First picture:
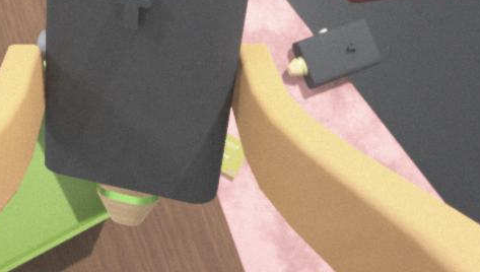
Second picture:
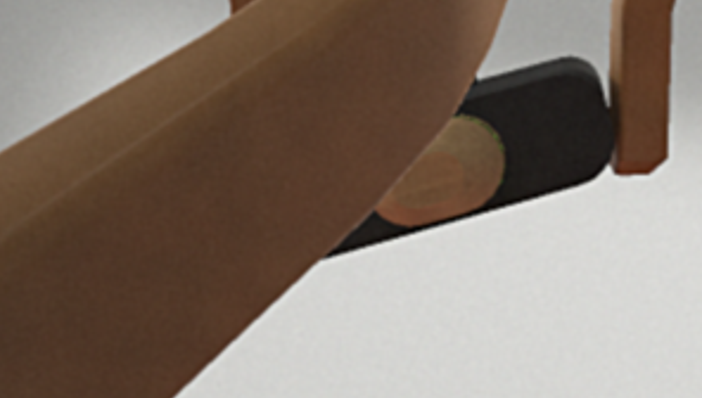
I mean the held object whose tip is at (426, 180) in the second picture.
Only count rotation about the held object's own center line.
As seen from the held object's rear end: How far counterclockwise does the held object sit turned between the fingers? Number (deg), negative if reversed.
-15.8
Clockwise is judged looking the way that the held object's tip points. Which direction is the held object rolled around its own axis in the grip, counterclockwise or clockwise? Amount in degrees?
clockwise, 15.8 deg
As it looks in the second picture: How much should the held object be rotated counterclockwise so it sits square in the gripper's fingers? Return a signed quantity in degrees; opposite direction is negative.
-15.8
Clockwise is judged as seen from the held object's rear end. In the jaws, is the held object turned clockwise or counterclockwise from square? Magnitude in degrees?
clockwise, 15.8 deg
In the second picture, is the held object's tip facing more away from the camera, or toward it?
toward
